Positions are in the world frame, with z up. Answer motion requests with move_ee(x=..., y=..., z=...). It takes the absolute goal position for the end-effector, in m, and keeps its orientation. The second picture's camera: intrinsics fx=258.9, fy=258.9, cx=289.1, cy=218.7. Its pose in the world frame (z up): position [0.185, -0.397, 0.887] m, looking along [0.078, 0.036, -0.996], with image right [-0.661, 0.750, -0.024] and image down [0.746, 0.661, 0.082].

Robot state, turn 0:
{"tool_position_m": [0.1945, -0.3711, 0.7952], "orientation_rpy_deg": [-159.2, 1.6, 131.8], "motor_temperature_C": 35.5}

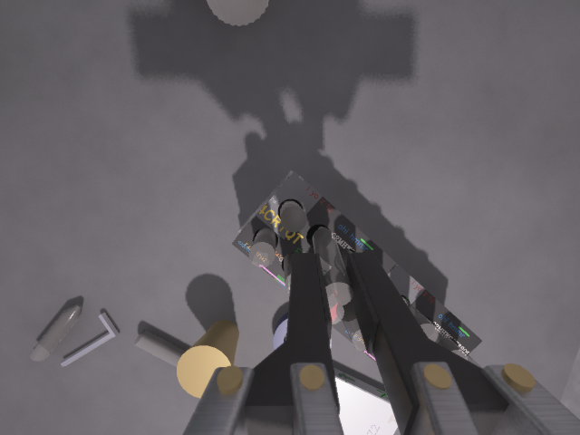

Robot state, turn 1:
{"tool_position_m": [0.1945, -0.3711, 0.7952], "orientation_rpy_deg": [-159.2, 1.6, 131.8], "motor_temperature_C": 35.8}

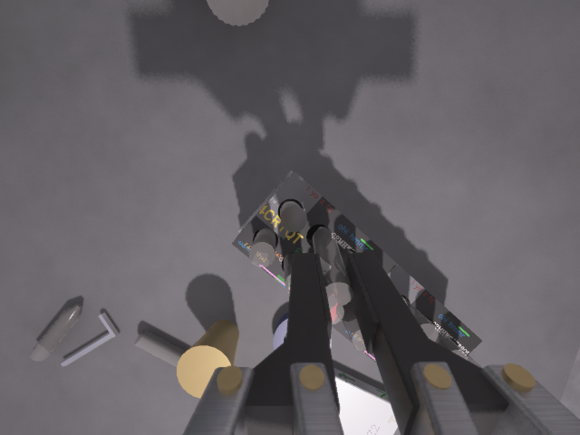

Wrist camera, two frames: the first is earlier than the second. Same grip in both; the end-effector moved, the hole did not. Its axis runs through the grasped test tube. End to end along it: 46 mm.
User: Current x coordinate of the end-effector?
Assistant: 0.1945 m
